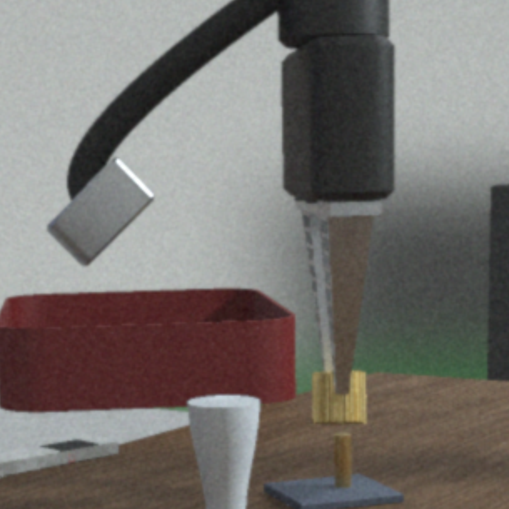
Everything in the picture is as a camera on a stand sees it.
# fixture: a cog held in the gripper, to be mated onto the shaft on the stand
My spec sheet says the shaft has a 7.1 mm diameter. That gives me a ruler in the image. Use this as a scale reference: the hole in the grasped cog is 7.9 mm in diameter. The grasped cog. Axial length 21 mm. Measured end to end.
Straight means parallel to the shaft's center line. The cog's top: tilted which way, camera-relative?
Away from the camera.

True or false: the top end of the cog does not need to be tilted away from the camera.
True

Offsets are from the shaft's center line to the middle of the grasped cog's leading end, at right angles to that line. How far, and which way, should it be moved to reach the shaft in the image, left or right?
1.2 mm right

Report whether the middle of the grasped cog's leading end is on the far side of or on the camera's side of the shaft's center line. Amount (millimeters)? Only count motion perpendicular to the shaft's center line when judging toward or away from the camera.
Unclear from this view: probably between 12.0 mm to the camera's side and 4.0 mm to the far side. A closer look or another angle would help.

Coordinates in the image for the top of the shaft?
(342, 434)

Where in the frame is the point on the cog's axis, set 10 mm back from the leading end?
(339, 399)

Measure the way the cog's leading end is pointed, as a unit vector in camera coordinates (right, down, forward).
[0.01, 1.00, -0.03]

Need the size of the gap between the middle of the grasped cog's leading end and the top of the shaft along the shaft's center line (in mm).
5.0

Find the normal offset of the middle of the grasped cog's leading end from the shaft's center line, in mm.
1.3
